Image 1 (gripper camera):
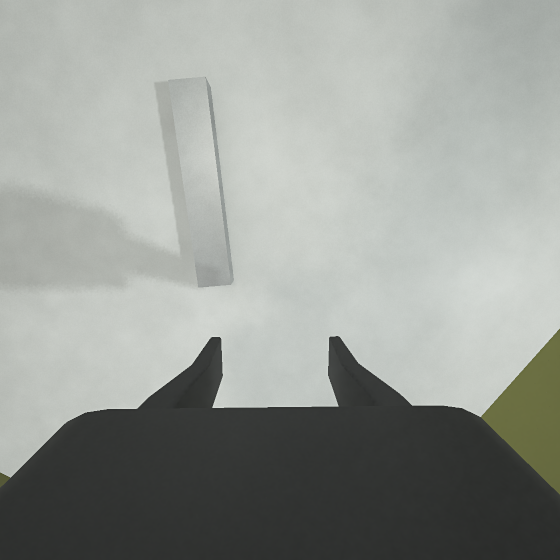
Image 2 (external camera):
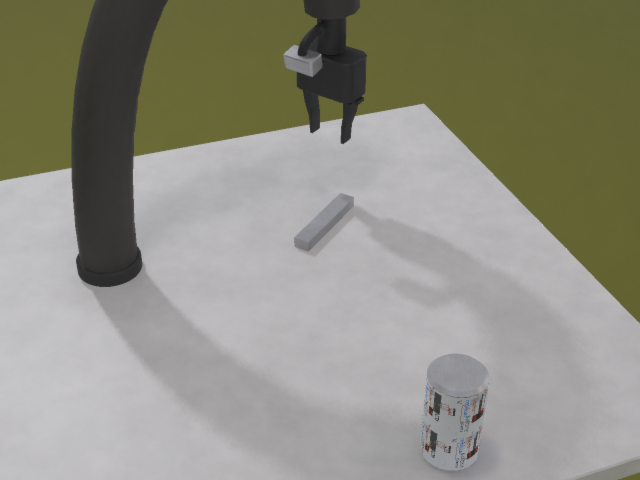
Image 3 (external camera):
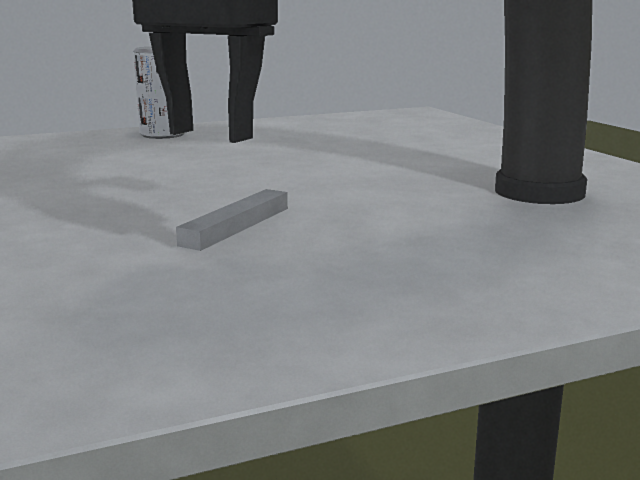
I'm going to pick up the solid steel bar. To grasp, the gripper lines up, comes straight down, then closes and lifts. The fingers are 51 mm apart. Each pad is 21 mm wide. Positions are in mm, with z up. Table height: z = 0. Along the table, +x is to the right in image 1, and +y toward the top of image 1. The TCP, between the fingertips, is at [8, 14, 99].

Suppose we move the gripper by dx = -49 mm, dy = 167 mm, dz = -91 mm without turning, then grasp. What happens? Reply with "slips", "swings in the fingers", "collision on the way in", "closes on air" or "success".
closes on air

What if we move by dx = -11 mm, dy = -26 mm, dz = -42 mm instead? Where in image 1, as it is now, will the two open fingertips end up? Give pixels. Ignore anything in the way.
[217, 365] and [298, 365]

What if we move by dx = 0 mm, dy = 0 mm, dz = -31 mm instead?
[231, 333] and [319, 332]

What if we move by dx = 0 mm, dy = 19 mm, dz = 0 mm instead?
[220, 320] and [329, 319]

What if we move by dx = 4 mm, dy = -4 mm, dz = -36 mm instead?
[238, 336] and [324, 336]

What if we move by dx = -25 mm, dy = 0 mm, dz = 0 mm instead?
[168, 358] and [275, 357]

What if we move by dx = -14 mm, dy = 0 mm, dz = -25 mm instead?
[203, 337] and [295, 336]

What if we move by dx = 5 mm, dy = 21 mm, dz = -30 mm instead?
[238, 297] and [329, 297]

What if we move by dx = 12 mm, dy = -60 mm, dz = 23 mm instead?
[246, 506] and [360, 505]
